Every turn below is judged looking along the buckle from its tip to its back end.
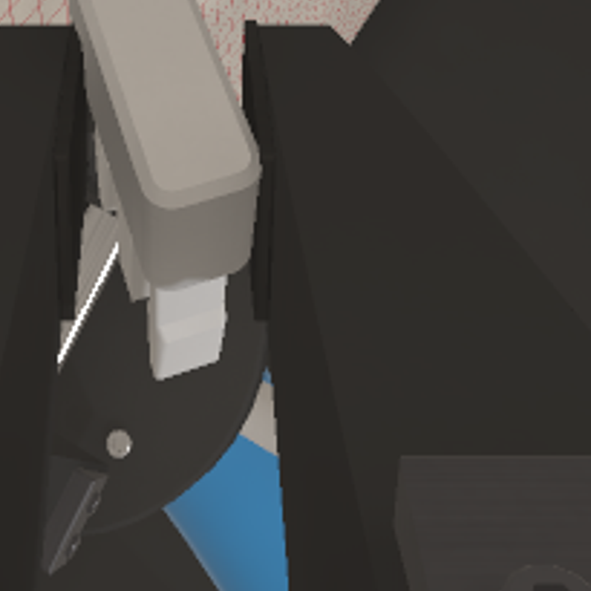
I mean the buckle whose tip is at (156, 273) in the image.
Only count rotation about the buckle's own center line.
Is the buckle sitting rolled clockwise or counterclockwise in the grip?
Clockwise

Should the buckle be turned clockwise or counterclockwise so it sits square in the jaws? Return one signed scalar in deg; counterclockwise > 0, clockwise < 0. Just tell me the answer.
+18
